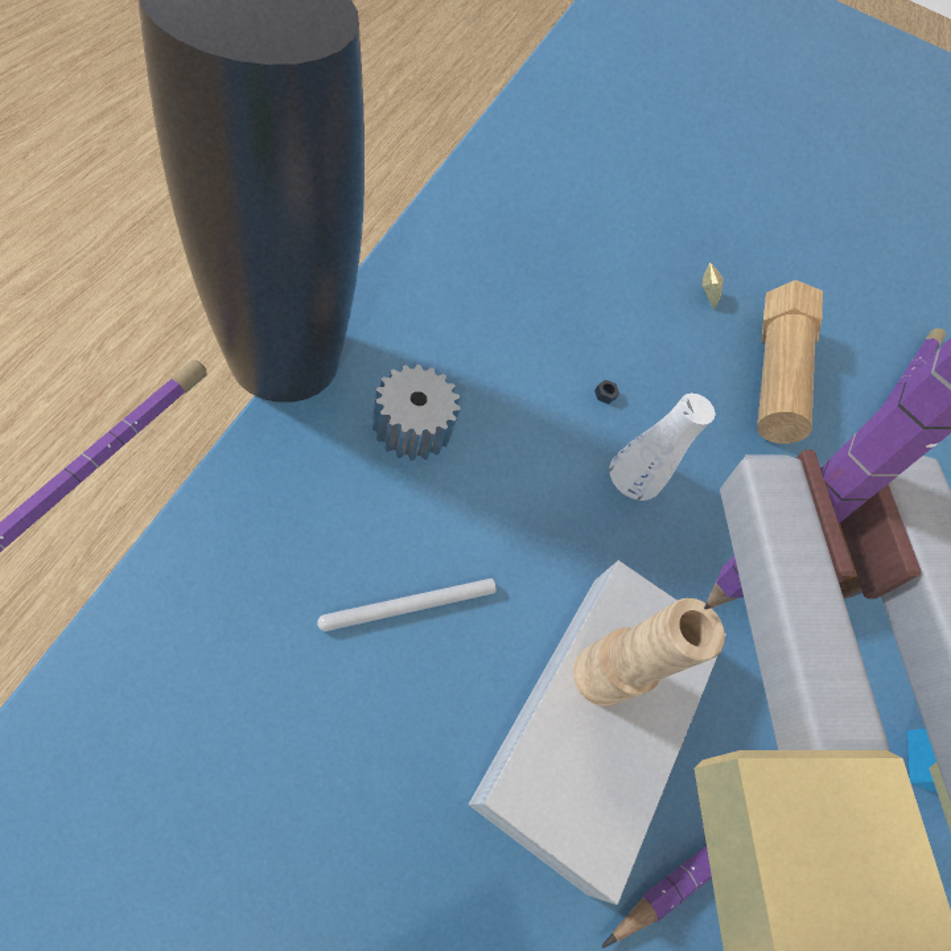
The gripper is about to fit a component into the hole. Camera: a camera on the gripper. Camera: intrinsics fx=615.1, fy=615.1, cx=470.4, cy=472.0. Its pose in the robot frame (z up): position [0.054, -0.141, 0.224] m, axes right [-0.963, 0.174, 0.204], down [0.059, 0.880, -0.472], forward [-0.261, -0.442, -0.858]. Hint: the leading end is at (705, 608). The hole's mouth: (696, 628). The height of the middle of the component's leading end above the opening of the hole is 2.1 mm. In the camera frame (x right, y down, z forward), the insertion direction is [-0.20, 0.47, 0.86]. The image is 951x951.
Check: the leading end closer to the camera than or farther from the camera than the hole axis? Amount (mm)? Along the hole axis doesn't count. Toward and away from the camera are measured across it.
Farther, 4 mm
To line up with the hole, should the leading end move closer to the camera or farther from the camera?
Closer
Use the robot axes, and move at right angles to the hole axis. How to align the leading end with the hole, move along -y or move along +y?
+y
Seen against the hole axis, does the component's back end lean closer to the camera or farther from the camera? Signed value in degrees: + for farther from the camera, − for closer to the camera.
-10
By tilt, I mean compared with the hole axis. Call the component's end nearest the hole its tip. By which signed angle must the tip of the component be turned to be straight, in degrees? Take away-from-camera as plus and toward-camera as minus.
-10°
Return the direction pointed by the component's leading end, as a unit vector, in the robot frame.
[-0.20, 0.05, -0.98]
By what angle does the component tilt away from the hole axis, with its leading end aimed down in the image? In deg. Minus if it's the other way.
6
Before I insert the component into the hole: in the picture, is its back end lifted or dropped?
Lifted
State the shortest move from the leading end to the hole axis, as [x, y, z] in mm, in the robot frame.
[3.0, 4.2, 0.0]
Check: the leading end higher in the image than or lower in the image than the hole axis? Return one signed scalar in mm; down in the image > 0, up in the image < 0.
-3
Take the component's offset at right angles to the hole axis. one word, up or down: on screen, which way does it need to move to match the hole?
down
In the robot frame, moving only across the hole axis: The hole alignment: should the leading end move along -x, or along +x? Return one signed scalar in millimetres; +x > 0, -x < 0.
3
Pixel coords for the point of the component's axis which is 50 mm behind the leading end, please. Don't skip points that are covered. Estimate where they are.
(798, 524)
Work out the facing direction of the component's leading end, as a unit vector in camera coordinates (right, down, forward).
[0.00, 0.49, 0.87]
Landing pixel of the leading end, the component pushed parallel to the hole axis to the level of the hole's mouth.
(701, 610)
